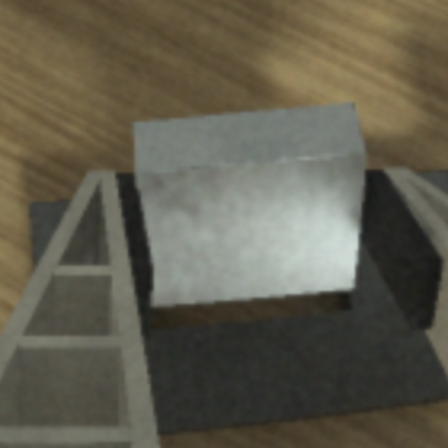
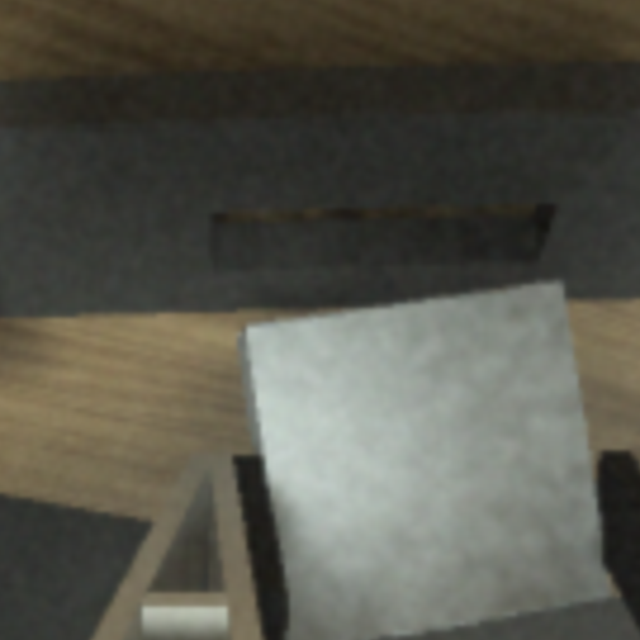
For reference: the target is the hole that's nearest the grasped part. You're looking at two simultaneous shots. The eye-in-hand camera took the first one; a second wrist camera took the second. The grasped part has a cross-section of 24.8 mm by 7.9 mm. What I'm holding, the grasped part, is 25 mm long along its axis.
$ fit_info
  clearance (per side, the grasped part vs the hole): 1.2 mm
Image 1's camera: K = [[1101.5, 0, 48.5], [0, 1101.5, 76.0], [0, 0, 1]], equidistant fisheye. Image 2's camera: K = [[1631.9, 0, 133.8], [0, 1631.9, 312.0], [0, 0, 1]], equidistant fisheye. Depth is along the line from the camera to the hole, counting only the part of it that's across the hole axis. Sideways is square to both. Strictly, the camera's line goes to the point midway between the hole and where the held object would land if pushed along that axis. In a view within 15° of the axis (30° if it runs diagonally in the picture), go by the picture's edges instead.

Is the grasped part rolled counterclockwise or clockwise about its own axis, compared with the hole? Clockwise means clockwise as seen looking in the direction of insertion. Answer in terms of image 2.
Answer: clockwise

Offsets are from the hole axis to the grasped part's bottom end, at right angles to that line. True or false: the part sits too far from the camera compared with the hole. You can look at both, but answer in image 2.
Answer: False

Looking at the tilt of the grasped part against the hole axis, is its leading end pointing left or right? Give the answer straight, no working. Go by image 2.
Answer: left

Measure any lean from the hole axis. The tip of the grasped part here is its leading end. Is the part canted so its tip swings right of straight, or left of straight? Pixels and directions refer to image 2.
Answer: Left

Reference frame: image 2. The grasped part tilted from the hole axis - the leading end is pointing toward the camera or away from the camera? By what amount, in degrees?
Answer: 20° toward

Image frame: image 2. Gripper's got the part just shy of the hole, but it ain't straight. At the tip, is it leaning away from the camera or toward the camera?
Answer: Toward
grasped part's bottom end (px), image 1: (250, 273)
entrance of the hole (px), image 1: (246, 282)
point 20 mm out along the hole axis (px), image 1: (275, 228)
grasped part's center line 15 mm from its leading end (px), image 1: (249, 195)
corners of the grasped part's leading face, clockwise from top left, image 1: (150, 257), (343, 239), (353, 289), (152, 307)
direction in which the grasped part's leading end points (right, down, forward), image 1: [0.14, 0.73, 0.67]
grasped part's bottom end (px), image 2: (396, 307)
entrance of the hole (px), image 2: (381, 238)
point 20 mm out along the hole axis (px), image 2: (397, 476)
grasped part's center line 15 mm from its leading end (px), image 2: (426, 499)
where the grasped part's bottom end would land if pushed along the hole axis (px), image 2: (391, 232)
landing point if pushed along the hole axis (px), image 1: (241, 289)

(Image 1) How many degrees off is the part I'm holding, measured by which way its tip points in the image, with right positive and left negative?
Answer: 17°

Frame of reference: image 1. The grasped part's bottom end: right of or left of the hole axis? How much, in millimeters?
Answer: 0.1 mm left
